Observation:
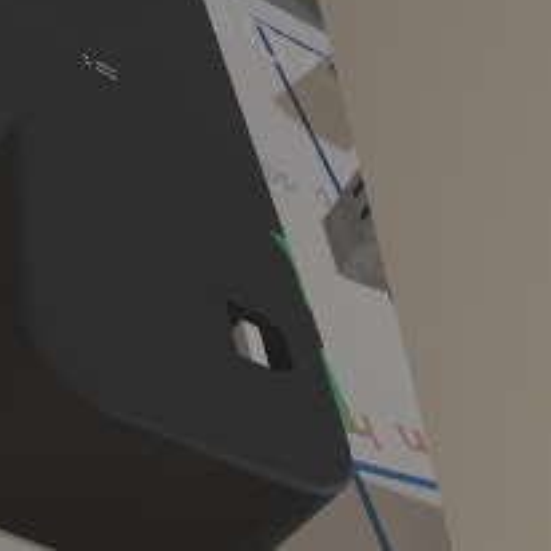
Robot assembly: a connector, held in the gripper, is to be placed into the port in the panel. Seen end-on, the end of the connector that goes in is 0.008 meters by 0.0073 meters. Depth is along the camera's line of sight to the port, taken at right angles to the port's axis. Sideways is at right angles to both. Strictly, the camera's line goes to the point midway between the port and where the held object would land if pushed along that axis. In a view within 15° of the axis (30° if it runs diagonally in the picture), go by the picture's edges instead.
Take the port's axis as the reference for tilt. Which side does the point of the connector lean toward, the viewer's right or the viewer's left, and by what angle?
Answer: The viewer's right, 7°
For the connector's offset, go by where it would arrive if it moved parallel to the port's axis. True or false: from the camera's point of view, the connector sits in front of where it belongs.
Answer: True
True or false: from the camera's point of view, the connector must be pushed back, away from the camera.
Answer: True
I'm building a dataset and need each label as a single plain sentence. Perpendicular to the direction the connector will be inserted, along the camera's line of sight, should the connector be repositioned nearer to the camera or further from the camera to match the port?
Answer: It should be repositioned further from the camera.
